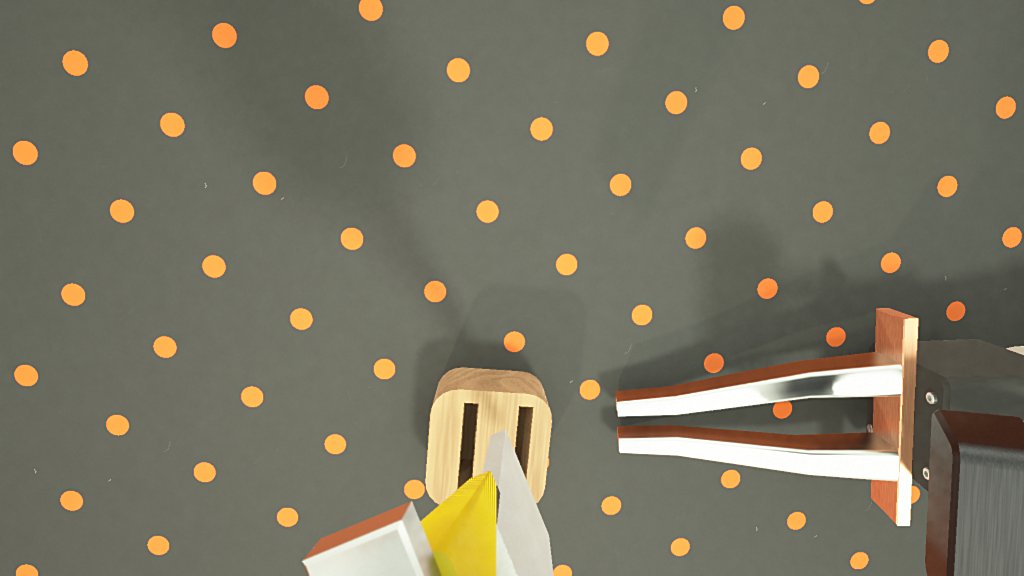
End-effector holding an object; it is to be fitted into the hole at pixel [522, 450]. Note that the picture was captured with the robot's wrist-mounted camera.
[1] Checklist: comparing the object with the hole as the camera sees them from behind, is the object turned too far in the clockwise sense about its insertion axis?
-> No
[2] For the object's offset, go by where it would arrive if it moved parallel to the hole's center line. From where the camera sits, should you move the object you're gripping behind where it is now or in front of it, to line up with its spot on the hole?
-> Behind
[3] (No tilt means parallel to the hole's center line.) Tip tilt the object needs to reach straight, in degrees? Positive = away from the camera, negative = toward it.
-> -9.9°
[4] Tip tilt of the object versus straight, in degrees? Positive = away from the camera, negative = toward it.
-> +9.9°
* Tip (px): (519, 485)
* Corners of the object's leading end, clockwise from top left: (490, 435), (505, 428), (549, 535), (534, 541)
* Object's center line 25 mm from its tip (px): (519, 514)
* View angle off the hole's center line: 26.4°
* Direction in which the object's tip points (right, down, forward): [0.00, 0.02, 1.00]
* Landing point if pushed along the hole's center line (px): (513, 430)
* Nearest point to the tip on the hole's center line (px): (530, 509)
